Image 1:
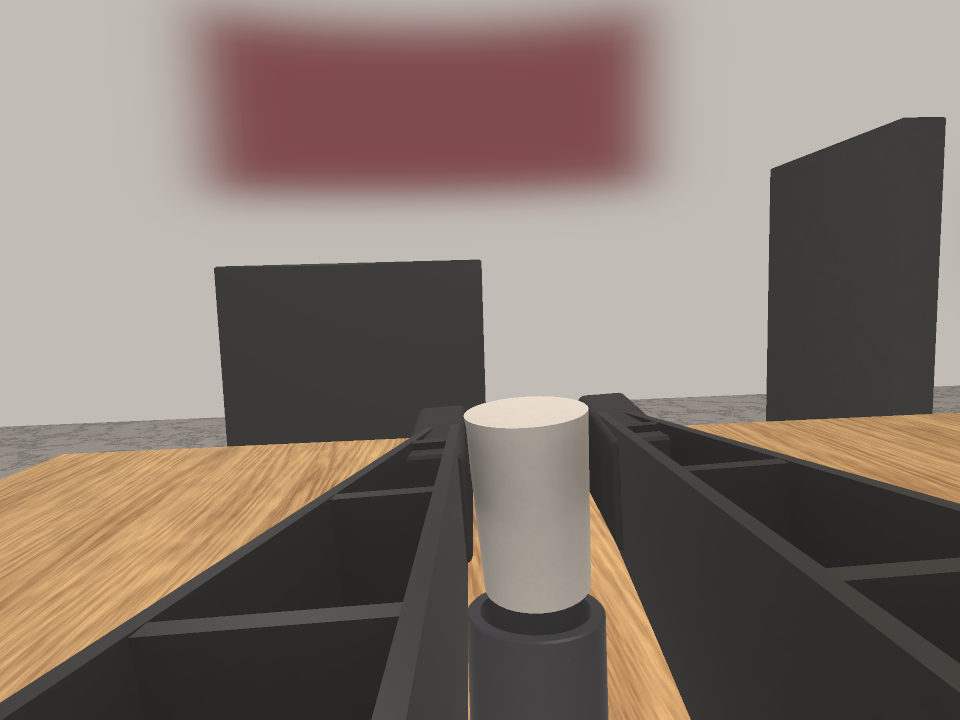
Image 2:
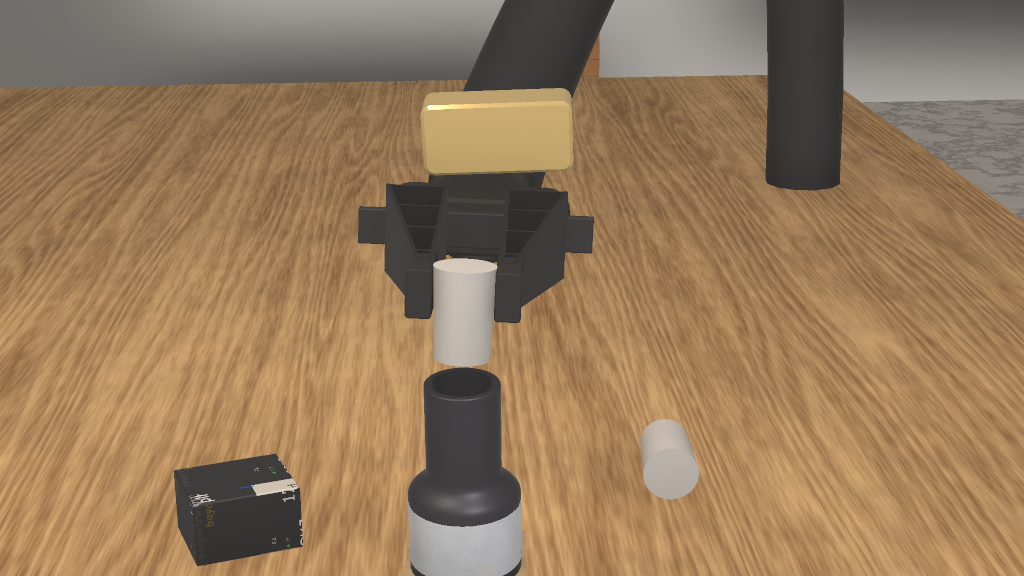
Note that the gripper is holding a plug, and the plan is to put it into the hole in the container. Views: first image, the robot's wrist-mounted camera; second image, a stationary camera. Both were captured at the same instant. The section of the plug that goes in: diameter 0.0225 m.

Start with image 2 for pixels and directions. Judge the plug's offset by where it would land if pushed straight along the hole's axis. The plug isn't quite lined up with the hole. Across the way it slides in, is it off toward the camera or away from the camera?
away
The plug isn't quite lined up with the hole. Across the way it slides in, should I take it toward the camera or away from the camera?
toward
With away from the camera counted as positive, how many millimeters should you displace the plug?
-6 mm
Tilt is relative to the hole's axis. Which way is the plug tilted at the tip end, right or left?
Left
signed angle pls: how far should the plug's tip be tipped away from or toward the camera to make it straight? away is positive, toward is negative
+7.7°
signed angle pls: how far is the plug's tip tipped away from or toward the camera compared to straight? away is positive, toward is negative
-7.7°
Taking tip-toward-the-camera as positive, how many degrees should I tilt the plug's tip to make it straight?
-7.7 degrees
